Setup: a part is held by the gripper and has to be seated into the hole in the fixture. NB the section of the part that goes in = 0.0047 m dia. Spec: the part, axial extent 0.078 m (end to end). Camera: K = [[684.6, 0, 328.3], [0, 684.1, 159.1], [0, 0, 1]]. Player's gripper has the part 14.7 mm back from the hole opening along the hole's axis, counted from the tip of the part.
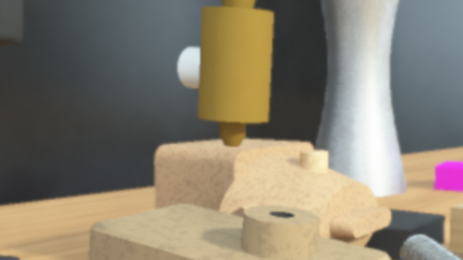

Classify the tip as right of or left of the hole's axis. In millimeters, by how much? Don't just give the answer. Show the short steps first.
Tip at (231, 145), hole at (282, 214)
Gap along the axis ≈ 14.7 mm
Pushed straight in, it lands at (225, 224)
Its miss has a component of 55.5 px left
Scale that way ≈ 5.19 px/mm
Offset = 55.5 / 5.19 = 10.7 mm
Final answer: 10.7 mm left

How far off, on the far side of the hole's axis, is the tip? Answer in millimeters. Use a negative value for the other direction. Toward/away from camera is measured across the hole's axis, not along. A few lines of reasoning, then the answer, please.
Tip at (231, 145), hole at (282, 214)
Gap along the axis ≈ 14.7 mm
Pushed straight in, it lands at (225, 224)
Its miss has a component of 14.4 px closer to the camera
Scale that way ≈ 1.27 px/mm
Offset = 14.4 / 1.27 = 11.3 mm
Final answer: -11.3

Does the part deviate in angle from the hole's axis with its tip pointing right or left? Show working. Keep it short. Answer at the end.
Tip at (231, 145)
20 mm back along its center line: (236, 34)
If it were straight, that would be at (241, 34)
The difference has a component of 4.8 px left
At about 5.69 px/mm, that's 4.8 / 5.69 = 0.8 mm
Its rear end leans asin(0.8 / 20) = 2° that way, so its tip points right
Final answer: Right

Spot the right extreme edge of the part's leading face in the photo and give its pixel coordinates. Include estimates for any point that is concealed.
(239, 146)

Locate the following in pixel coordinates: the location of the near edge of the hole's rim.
(282, 217)

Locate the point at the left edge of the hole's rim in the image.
(268, 213)
